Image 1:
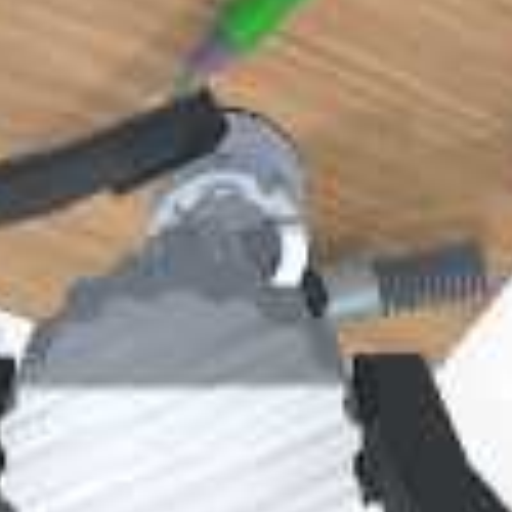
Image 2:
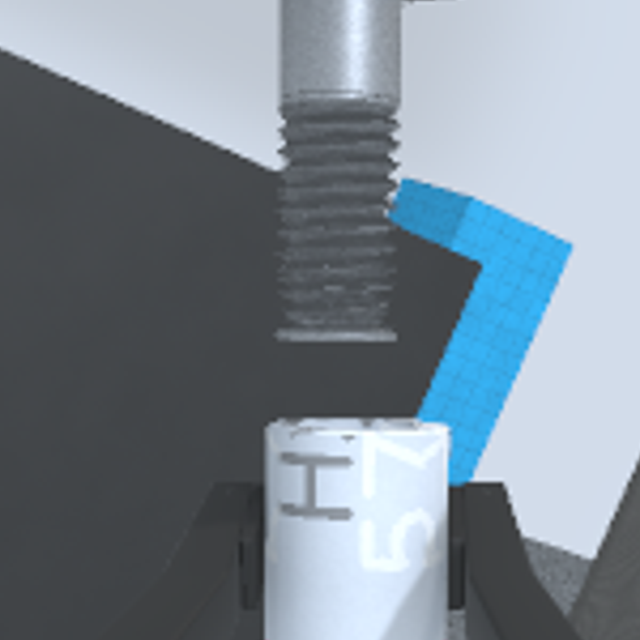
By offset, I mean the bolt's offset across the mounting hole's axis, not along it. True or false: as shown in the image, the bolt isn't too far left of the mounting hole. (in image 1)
False
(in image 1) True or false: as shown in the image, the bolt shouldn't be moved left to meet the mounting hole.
True
